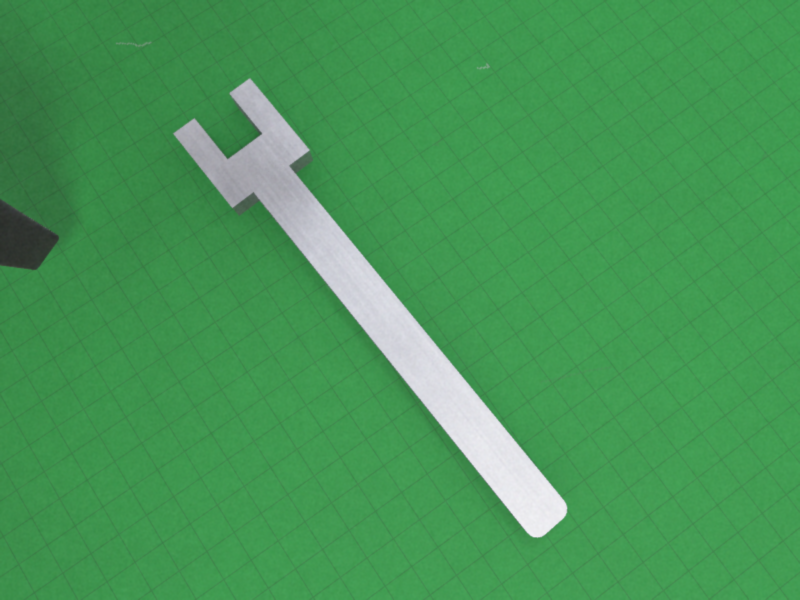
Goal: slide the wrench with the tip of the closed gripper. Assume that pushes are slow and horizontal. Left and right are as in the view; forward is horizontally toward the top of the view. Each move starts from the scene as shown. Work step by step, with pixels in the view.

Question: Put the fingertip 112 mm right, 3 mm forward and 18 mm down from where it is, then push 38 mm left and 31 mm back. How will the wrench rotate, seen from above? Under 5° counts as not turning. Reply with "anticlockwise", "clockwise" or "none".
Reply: Center of mass: [357, 286]
Path: [440, 251] to [312, 353]
Looking along the push, its line passes 7 mm left of the center of mass.
Pushing on the left turns it clockwise.
Answer: clockwise

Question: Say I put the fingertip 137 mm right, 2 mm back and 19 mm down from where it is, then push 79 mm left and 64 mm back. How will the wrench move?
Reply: Center of mass: [357, 286]
Path: [526, 268] to [257, 488]
Looking along the push, its line passes 28 mm left of the center of mass.
Pushing on the left turns it clockwise.
Answer: It slides, and turns clockwise by about 45° (seen from above).
